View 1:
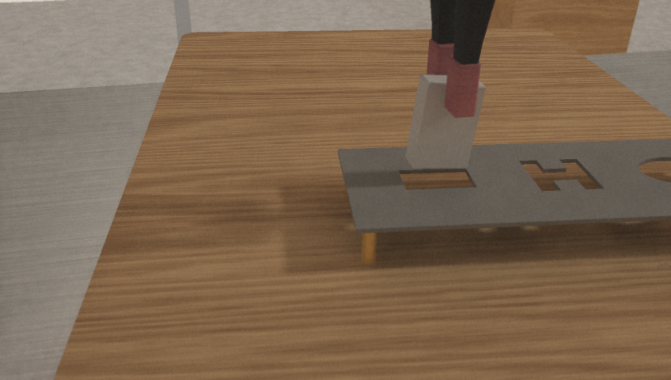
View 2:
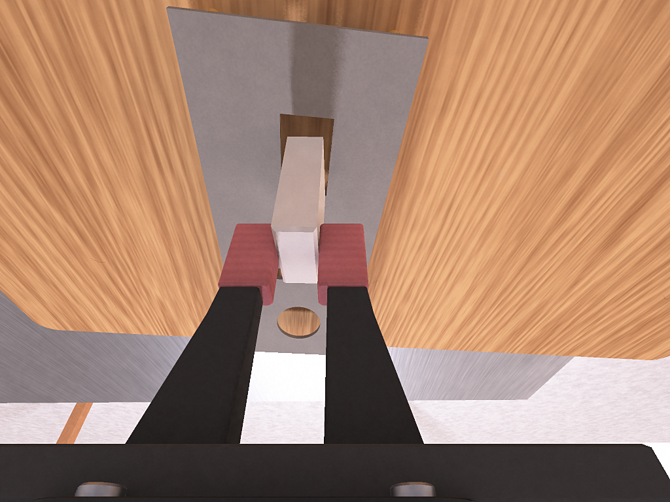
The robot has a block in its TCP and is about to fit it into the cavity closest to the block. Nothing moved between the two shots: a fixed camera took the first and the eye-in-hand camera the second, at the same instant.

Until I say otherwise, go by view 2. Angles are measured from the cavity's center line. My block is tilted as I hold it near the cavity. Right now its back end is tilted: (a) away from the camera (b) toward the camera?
a

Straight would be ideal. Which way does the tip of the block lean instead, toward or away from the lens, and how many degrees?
Toward the lens, 5°

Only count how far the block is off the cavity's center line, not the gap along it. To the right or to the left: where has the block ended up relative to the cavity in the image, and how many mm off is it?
To the right, 1 mm

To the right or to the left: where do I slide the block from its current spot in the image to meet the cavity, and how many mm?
To the left, 1 mm

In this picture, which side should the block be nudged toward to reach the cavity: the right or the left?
It should be nudged toward the left.

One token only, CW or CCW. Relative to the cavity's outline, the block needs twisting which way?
CW

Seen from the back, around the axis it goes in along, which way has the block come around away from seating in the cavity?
Counterclockwise

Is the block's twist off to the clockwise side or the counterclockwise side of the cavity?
counterclockwise

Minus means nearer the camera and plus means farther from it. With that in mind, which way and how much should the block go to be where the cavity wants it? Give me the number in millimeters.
+1 mm

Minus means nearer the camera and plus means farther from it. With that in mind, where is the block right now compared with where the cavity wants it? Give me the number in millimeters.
-1 mm

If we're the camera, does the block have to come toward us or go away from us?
away from us
